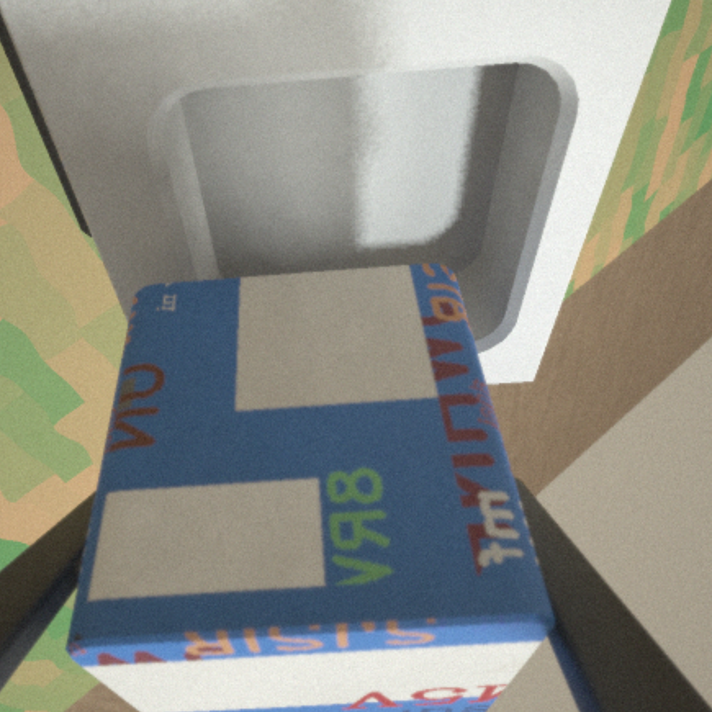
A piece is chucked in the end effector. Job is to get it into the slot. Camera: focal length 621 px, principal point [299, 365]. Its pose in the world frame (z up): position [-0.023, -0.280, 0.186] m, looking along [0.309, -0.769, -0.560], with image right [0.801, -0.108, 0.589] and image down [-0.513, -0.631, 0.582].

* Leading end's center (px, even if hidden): [302, 374]
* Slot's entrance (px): [359, 249]
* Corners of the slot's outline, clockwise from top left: [147, 99], [579, 63], [499, 349], [218, 368]
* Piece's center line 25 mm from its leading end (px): [307, 487]
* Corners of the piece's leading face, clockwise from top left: [131, 285], [454, 261], [425, 439], [194, 454]
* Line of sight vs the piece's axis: 51°
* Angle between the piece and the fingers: 37°
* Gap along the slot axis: 11.5 mm
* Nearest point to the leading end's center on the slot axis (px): [365, 293]
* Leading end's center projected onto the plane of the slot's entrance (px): [299, 332]
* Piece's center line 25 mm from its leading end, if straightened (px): [307, 487]
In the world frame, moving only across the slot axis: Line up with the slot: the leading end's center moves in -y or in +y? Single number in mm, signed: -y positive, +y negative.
-20.7
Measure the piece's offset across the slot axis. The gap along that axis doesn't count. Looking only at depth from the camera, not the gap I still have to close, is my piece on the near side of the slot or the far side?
It's on the far side.
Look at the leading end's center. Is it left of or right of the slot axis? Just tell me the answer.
Left
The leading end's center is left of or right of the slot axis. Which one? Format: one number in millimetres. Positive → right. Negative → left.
-13.1
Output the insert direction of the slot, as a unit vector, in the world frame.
[0.56, 0.00, -0.83]
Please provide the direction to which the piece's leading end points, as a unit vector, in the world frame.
[0.56, 0.00, -0.83]
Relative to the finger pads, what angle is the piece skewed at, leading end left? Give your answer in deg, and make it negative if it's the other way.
+6
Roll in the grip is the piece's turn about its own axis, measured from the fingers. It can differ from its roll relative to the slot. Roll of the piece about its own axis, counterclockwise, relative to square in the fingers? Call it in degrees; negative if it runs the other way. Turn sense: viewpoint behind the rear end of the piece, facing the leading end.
0
